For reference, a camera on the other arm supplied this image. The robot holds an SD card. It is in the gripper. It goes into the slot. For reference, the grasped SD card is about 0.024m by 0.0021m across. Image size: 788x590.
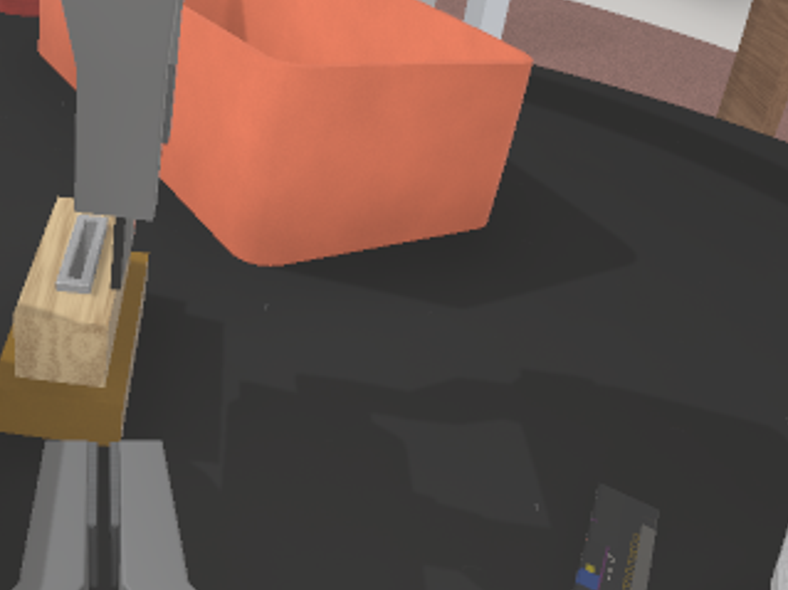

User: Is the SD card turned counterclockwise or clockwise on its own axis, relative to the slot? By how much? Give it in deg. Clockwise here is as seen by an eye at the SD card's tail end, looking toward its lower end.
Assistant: 1° clockwise
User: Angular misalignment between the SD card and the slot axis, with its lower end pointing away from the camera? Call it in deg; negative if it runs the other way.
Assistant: -2
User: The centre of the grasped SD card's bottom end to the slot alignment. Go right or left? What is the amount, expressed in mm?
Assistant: 8.6 mm left
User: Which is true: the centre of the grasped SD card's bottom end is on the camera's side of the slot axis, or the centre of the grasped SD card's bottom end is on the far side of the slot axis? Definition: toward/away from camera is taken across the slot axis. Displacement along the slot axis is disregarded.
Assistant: Camera's side
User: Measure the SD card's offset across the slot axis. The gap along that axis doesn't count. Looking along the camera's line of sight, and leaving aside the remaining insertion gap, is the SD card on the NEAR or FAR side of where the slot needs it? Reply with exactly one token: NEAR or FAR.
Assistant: NEAR
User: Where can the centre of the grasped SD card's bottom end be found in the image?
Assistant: (123, 259)
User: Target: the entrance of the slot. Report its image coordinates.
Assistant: (83, 246)
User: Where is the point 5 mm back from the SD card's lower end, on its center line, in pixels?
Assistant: (124, 239)
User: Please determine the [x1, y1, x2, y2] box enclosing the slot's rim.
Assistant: [68, 219, 97, 278]
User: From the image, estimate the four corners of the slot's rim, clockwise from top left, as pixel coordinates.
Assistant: (86, 219), (97, 220), (81, 278), (68, 276)
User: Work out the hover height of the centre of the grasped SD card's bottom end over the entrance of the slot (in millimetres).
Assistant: 2.7
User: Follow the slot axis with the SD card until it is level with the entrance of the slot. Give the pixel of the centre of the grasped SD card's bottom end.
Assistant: (122, 270)
